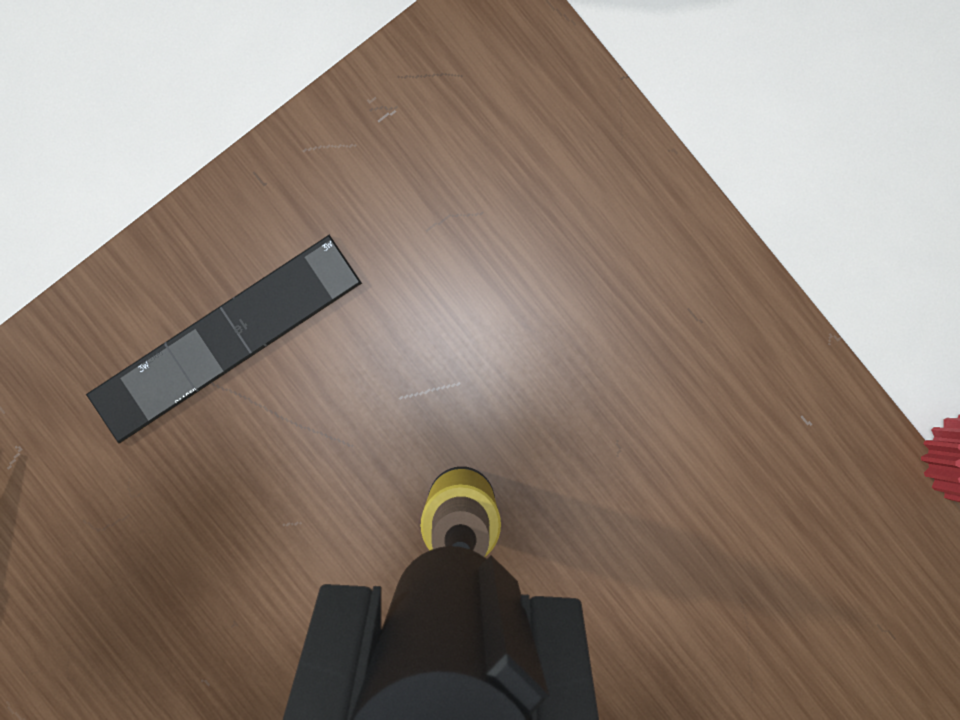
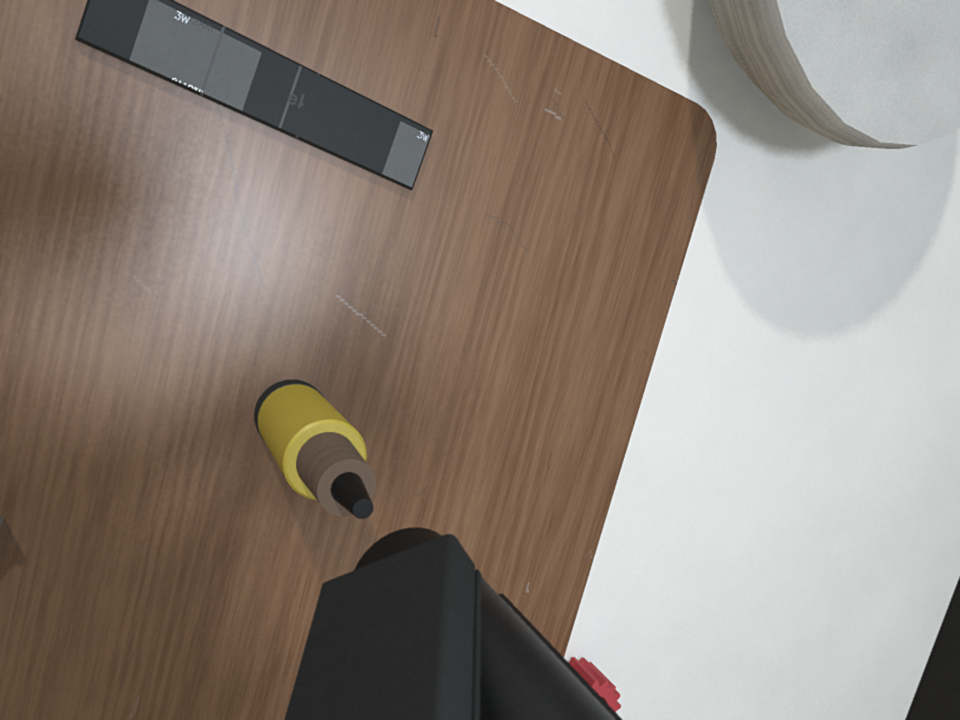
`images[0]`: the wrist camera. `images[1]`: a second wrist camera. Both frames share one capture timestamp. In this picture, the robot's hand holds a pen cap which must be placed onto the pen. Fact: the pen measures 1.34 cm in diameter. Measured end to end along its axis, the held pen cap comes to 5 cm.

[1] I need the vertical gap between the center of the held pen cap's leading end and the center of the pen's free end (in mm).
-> 28 mm

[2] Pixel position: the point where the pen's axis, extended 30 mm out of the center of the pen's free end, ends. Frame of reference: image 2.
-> (421, 584)

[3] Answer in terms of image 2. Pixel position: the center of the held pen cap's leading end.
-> (405, 580)

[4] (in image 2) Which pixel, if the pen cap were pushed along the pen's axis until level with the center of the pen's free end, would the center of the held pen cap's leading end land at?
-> (353, 509)

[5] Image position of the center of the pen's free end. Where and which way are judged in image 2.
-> (363, 509)

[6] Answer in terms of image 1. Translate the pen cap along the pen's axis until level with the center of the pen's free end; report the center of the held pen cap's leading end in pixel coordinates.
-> (453, 559)

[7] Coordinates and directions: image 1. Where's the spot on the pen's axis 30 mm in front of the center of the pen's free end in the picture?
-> (458, 596)

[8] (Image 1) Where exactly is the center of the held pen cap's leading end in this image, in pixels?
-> (450, 602)

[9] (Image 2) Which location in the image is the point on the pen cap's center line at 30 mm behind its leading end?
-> (493, 702)

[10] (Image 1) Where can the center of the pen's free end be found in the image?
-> (460, 552)

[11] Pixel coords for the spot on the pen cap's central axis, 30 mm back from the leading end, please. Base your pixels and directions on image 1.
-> (445, 681)
